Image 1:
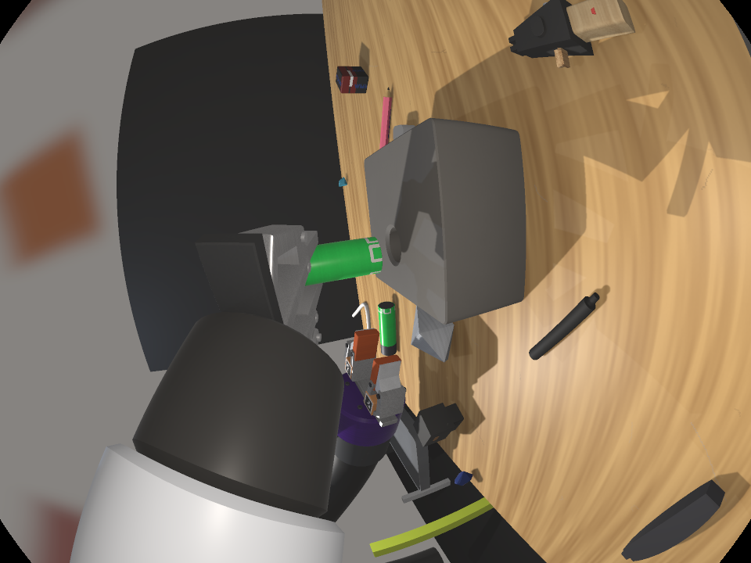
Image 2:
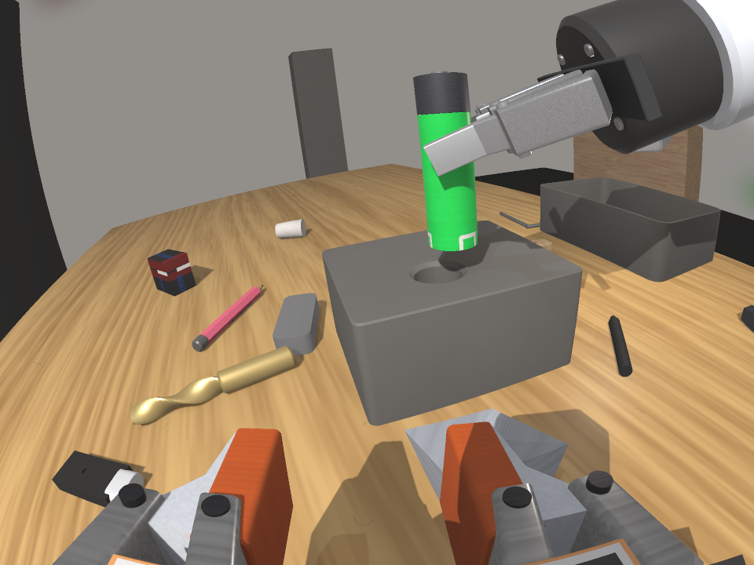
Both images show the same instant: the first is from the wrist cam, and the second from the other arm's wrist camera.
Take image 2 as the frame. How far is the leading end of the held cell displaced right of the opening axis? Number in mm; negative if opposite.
7.2
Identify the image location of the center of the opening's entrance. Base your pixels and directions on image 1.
x=392, y=245
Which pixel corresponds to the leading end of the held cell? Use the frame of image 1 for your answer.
x=376, y=254
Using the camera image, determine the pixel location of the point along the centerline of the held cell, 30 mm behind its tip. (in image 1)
x=324, y=263
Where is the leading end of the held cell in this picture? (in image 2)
x=453, y=243
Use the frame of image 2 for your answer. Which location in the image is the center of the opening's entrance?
x=438, y=271
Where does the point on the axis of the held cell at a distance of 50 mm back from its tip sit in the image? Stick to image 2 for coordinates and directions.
x=444, y=124
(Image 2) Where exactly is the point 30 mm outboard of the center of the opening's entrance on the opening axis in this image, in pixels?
x=433, y=204
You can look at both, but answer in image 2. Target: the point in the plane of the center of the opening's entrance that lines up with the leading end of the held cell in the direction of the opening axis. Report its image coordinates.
x=454, y=270
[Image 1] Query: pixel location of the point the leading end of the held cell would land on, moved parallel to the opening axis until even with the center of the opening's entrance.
x=397, y=251
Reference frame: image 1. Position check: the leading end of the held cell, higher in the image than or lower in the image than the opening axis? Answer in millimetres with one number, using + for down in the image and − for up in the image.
4.0
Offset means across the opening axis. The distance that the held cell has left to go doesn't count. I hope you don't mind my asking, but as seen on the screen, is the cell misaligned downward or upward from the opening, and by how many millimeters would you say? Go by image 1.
Downward, 4.0 mm
